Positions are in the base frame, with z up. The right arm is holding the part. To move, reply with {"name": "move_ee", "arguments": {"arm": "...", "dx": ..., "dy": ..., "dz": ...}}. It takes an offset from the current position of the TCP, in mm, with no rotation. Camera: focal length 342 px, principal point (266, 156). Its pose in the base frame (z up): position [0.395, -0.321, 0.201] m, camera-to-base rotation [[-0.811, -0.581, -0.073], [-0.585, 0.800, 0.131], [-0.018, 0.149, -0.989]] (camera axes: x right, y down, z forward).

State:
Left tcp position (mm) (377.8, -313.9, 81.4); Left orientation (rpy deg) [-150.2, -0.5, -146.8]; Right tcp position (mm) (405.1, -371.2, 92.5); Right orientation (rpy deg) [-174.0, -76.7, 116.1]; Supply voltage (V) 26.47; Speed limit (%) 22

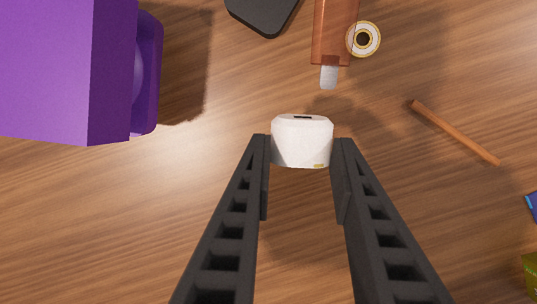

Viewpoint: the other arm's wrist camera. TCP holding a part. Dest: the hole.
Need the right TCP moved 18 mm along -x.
{"name": "move_ee", "arguments": {"arm": "right", "dx": -18.0, "dy": 0.0, "dz": 0.0}}
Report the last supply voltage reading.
26.47 V
